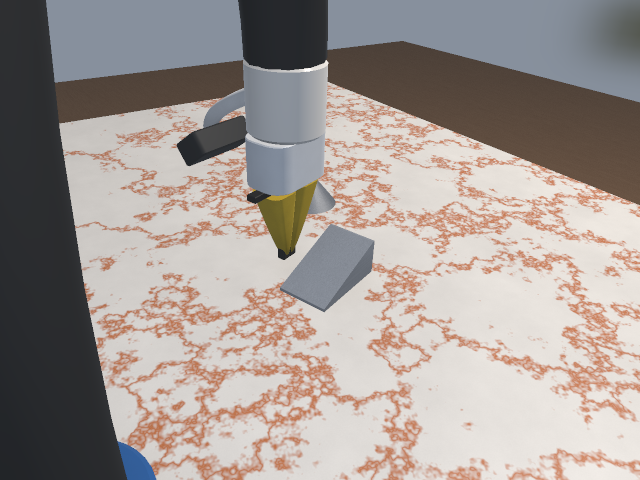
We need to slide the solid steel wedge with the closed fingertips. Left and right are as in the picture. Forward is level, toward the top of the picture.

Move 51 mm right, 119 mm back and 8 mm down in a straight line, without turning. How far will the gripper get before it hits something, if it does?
About 21 mm
